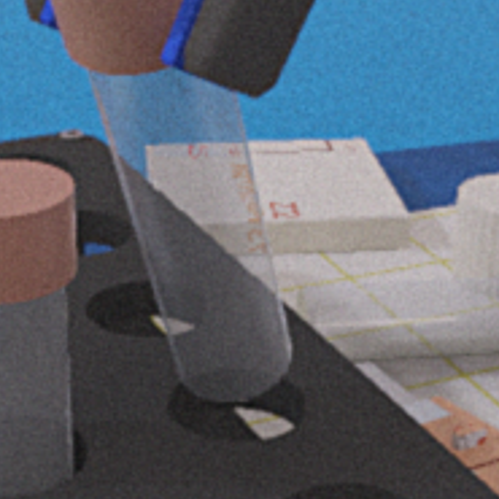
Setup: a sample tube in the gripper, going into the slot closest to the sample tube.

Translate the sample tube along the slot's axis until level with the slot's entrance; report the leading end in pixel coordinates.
(234, 412)

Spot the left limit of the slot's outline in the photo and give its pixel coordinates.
(166, 402)

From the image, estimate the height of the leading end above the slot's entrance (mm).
7

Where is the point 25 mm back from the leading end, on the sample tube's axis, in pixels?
(198, 218)

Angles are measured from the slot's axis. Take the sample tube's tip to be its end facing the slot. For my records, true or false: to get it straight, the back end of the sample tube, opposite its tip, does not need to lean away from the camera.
False

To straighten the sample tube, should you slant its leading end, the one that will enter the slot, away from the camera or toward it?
toward

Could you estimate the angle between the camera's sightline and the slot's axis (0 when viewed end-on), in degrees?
60

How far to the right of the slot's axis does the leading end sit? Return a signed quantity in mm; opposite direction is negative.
0

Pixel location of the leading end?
(235, 362)

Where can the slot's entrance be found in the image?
(236, 403)

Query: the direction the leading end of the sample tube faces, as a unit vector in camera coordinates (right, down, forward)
[0.18, 0.65, 0.74]

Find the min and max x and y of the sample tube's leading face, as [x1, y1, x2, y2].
[185, 324, 286, 402]

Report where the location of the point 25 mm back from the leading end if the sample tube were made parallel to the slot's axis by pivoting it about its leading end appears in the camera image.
(238, 176)

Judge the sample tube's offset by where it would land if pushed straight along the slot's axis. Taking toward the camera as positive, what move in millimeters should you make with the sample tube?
-2 mm
